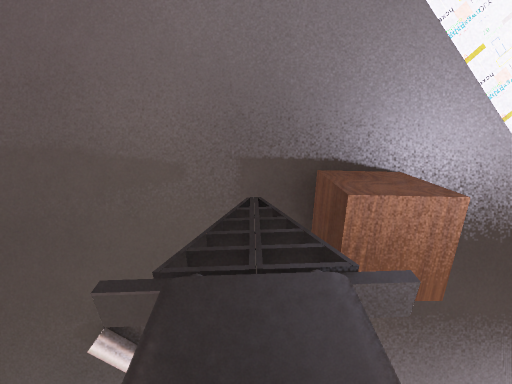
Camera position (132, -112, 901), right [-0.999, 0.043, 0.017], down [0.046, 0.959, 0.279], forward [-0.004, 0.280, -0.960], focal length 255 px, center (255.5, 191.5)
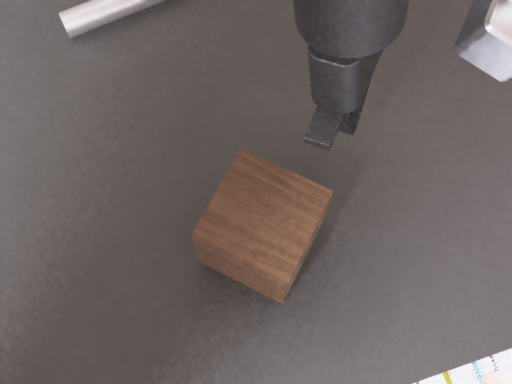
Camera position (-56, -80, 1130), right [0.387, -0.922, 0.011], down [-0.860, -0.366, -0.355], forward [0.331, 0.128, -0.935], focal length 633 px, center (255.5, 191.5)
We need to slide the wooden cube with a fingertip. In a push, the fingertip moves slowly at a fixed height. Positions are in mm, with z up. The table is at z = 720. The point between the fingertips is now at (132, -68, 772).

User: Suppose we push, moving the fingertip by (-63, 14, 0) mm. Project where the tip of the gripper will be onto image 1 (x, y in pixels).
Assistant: (370, 223)

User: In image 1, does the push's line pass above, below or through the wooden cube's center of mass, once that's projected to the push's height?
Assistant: Above it

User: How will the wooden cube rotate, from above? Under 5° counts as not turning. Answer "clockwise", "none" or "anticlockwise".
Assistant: clockwise
